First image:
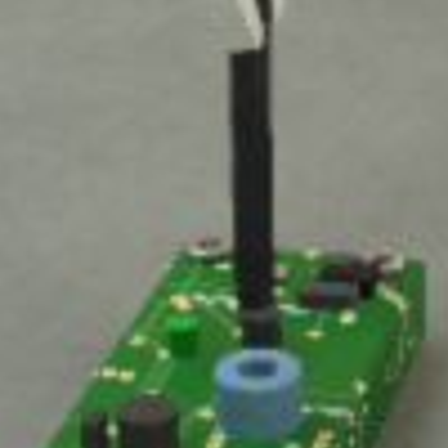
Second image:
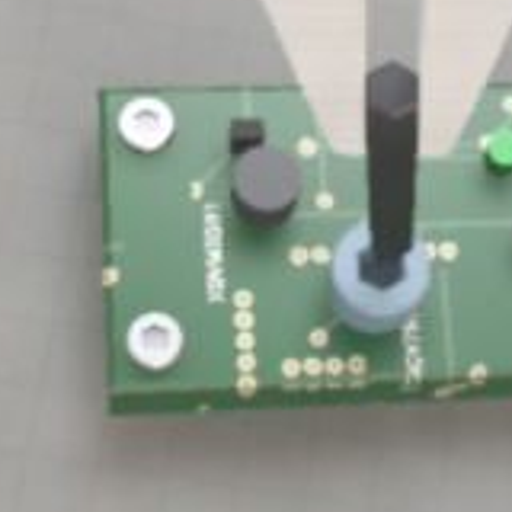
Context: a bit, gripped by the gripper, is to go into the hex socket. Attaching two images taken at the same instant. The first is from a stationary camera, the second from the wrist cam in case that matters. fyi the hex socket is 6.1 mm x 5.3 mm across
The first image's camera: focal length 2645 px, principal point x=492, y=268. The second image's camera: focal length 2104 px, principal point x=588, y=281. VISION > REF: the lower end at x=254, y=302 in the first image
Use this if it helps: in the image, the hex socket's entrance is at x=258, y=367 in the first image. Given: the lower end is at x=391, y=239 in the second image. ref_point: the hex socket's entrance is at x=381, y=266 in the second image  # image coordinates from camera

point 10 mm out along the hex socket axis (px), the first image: x=255, y=299
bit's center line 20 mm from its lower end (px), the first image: x=251, y=170
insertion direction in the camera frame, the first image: [-0.01, 0.90, 0.43]
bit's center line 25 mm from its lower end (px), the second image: x=391, y=173
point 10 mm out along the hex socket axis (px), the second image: x=391, y=239
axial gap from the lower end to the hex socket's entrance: 9.5 mm
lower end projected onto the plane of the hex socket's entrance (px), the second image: x=382, y=264
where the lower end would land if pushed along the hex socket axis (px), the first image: x=257, y=367
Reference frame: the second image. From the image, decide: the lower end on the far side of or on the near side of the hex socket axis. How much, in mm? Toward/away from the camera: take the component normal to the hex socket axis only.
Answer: 0.2 mm to the far side
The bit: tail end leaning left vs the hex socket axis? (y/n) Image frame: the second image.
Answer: yes
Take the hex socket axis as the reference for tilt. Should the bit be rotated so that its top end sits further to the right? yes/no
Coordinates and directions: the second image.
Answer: yes
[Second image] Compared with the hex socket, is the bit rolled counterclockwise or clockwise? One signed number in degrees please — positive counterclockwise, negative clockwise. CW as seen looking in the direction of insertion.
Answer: -4.0
